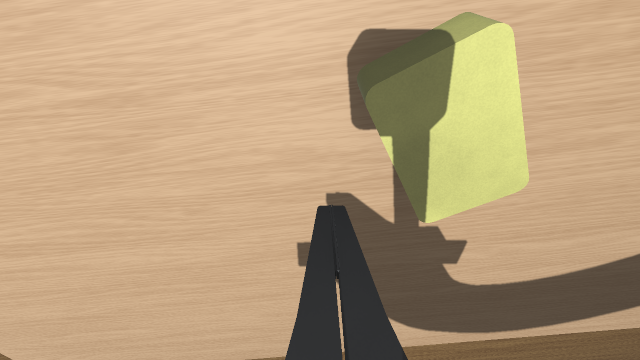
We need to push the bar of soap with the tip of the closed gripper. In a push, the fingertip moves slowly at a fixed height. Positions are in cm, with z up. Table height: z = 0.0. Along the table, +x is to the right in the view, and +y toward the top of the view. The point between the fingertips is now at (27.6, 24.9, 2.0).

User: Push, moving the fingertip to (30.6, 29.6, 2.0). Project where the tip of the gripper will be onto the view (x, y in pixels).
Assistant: (405, 125)

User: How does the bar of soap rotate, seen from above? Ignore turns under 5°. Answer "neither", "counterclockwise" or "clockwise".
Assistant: clockwise
